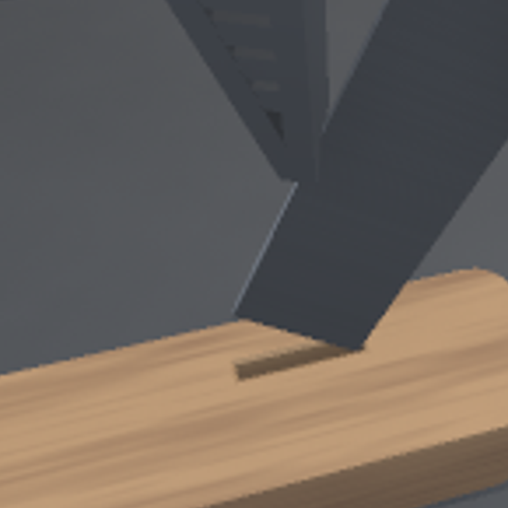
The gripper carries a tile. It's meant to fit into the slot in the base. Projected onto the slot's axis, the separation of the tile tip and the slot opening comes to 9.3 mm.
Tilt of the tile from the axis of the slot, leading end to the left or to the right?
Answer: left
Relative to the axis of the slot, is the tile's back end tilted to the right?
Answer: yes
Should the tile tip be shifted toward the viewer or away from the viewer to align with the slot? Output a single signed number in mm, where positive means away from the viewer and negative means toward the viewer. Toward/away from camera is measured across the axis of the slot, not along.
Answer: 0.0
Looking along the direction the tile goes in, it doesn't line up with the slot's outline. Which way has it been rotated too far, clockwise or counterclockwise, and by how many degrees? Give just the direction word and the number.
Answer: clockwise 22
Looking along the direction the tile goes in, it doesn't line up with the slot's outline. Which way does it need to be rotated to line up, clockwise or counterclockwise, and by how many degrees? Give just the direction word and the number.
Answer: counterclockwise 22
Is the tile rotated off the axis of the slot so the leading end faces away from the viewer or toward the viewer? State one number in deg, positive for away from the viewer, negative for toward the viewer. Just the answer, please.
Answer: -3
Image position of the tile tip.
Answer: (296, 329)
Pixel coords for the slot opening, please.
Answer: (300, 355)
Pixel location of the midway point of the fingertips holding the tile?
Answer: (434, 154)
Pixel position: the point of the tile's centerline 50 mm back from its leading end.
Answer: (425, 114)
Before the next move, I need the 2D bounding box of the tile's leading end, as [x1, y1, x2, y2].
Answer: [231, 305, 358, 352]
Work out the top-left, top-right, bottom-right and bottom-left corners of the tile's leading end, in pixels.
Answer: (234, 305), (358, 341), (357, 352), (231, 317)
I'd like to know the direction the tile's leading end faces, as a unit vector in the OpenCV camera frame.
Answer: [-0.44, 0.50, 0.74]
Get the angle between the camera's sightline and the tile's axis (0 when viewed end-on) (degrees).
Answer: 37 deg
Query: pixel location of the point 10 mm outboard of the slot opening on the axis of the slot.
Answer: (296, 327)
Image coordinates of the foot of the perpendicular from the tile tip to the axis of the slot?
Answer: (296, 329)
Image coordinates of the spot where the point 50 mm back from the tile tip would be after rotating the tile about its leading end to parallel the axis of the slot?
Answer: (271, 124)
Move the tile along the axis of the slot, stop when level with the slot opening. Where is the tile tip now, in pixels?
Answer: (300, 355)
